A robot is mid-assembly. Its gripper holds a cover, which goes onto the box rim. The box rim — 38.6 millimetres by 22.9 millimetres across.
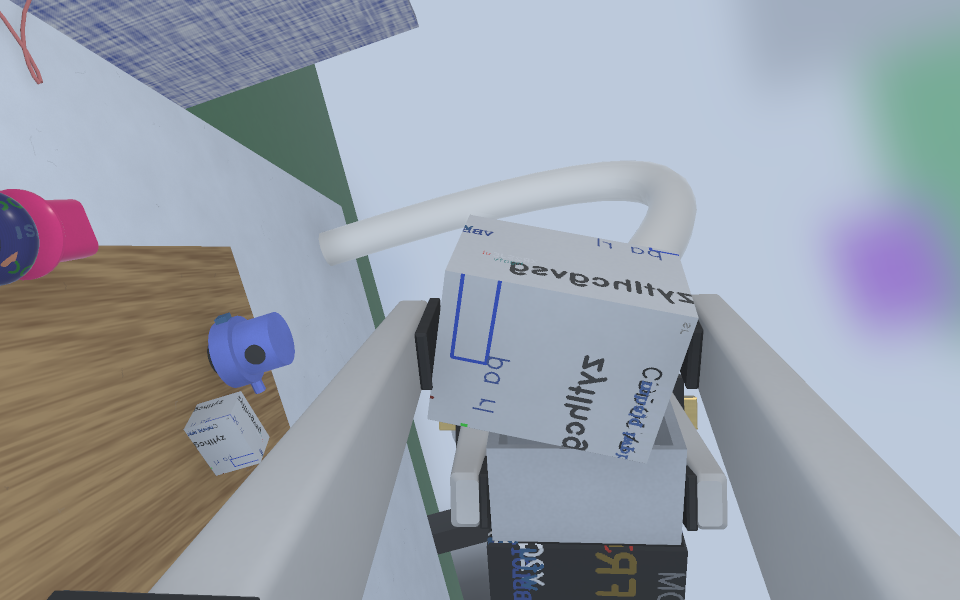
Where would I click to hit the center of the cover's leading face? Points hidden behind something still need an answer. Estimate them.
[539, 400]
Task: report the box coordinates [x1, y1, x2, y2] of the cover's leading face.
[427, 347, 646, 464]
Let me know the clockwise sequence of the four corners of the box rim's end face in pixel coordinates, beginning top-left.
[495, 390], [666, 390], [687, 449], [486, 448]
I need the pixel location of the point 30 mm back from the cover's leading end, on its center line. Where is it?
[569, 269]
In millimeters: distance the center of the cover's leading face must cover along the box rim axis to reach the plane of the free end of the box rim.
6.5 mm
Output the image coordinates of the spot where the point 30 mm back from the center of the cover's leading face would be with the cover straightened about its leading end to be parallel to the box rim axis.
[535, 259]
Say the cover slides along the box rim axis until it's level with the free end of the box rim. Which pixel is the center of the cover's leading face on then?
[540, 428]
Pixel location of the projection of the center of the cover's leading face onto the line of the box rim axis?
[581, 390]
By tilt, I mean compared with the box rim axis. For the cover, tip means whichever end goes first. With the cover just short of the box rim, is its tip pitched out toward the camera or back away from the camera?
Back away from the camera
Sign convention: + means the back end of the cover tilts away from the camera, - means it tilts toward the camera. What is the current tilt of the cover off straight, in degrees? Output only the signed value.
-7
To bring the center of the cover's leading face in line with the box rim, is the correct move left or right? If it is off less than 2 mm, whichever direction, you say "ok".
right
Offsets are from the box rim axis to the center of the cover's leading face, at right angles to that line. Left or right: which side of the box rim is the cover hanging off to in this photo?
left
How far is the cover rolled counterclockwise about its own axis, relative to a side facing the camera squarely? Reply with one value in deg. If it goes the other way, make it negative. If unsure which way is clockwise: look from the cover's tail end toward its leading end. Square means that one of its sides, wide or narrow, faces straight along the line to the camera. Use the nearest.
4
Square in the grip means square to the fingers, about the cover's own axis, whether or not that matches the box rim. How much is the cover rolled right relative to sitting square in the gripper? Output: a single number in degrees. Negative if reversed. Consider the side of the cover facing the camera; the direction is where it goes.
-3
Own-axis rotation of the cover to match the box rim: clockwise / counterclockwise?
counterclockwise
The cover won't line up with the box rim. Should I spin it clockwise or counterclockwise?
Spin it 2° counterclockwise.
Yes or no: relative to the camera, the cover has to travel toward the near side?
No
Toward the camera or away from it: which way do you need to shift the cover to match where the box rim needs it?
Away
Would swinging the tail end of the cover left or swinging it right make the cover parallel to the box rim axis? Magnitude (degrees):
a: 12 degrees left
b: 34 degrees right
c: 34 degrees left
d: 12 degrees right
a
